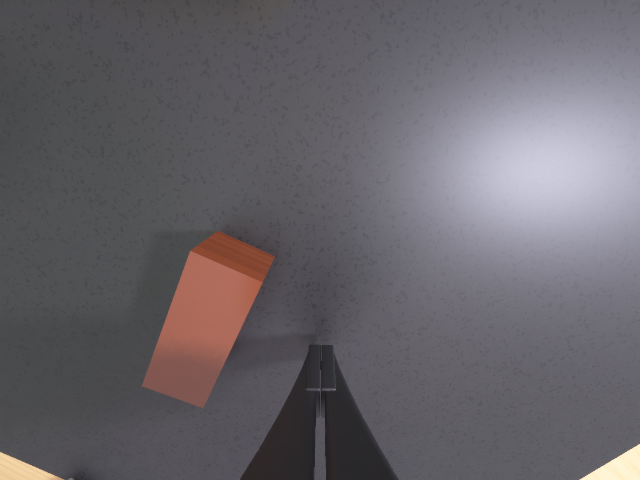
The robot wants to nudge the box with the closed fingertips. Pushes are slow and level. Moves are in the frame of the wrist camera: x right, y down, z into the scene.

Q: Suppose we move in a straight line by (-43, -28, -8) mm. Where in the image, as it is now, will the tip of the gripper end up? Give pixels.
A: (224, 303)

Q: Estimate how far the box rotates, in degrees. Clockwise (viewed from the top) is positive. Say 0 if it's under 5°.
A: -27
